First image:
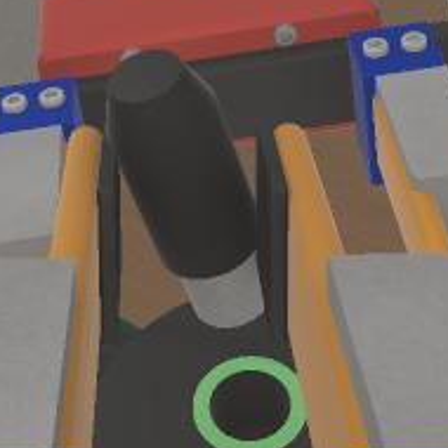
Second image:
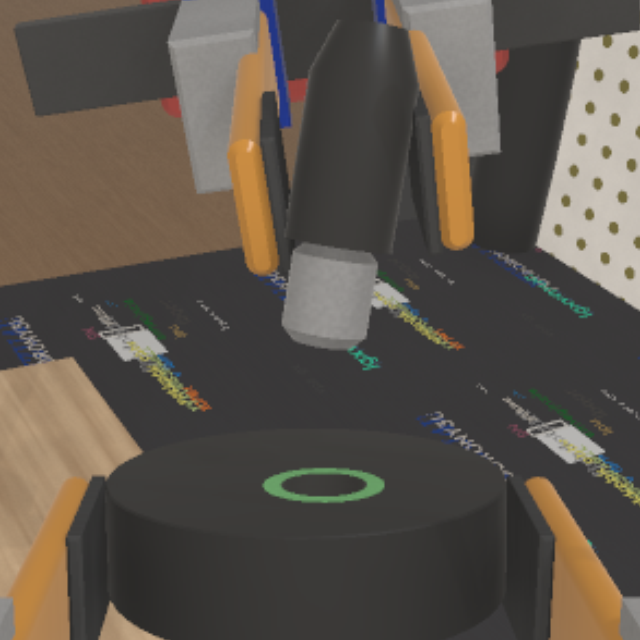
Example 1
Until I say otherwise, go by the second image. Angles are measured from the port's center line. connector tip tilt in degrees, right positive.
-10
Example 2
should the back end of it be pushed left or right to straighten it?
left
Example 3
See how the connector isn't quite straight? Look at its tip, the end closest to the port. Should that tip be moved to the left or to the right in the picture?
Right
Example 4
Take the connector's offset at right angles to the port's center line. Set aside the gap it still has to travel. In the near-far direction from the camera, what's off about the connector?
It's too near the camera.
